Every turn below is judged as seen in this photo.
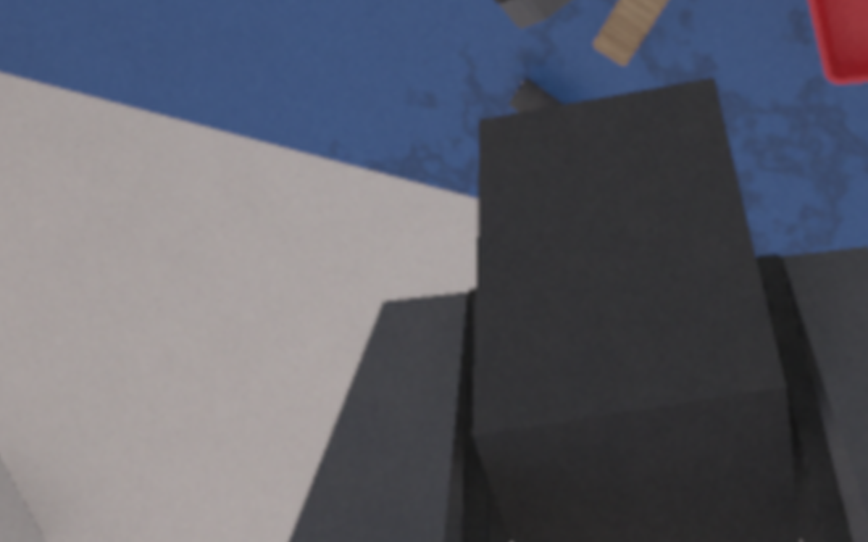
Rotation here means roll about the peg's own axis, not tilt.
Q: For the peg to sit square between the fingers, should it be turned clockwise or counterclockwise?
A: clockwise
